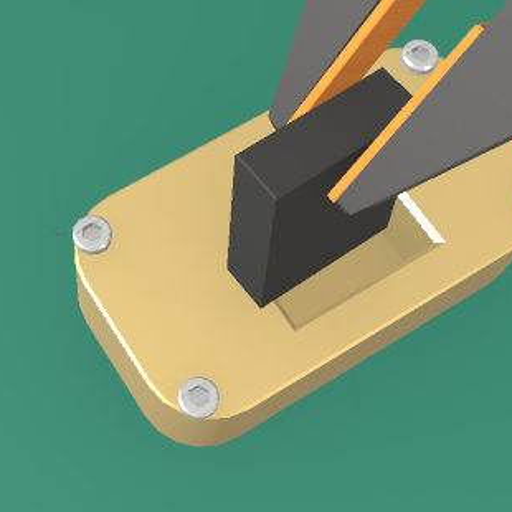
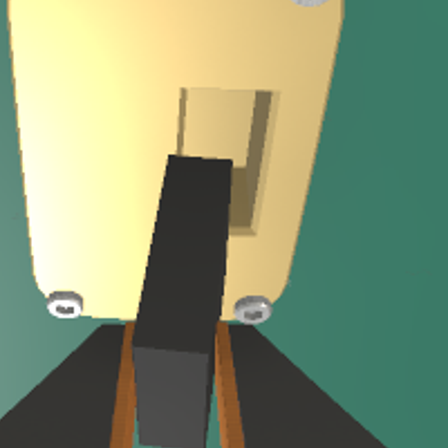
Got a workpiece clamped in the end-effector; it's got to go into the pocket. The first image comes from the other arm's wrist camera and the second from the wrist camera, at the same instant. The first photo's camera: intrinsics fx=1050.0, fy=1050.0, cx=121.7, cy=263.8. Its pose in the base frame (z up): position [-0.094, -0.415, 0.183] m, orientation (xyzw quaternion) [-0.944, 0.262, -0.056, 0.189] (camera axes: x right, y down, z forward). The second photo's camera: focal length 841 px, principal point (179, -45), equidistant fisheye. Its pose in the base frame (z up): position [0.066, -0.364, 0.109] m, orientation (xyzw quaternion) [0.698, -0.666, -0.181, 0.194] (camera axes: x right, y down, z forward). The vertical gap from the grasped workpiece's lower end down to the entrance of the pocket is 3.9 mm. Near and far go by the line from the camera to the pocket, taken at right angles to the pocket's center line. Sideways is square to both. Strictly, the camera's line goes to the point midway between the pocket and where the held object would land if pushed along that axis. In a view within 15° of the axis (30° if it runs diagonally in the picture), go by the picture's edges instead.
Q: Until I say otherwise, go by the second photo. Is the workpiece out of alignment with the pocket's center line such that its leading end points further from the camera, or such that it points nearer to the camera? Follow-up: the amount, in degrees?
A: Further, 1 degree
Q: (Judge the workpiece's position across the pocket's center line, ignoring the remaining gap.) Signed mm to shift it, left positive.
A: -3.8 mm
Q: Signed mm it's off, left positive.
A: 3.8 mm
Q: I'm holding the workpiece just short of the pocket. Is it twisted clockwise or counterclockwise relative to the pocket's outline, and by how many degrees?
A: Counterclockwise, 3 degrees.
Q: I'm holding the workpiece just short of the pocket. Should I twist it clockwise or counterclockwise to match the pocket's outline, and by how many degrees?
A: Clockwise, 3 degrees.
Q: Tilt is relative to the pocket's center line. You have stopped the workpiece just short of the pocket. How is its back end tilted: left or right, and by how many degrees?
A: Left, 7°
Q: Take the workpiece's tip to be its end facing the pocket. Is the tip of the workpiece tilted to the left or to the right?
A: The tip is tilted to the right.
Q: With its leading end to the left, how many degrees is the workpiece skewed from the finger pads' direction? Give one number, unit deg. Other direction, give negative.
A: -7
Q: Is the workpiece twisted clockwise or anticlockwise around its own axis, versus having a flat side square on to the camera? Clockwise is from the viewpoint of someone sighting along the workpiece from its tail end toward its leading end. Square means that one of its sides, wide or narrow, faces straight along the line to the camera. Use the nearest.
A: Anticlockwise
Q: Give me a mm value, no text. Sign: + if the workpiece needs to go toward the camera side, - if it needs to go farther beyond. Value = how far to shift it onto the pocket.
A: 6.5
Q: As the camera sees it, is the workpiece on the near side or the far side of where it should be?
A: the far side
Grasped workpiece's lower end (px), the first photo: (307, 248)
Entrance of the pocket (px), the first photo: (346, 253)
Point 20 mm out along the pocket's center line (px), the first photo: (373, 201)
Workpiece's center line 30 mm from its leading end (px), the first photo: (328, 142)
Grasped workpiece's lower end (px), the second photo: (199, 218)
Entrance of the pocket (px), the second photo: (222, 168)
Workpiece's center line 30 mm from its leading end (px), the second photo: (174, 386)
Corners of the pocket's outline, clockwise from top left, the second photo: (187, 93), (273, 95), (251, 232), (177, 230)
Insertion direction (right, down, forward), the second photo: [-0.01, -0.51, 0.86]
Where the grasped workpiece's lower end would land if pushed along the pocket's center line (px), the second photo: (198, 199)
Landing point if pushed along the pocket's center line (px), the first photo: (303, 258)
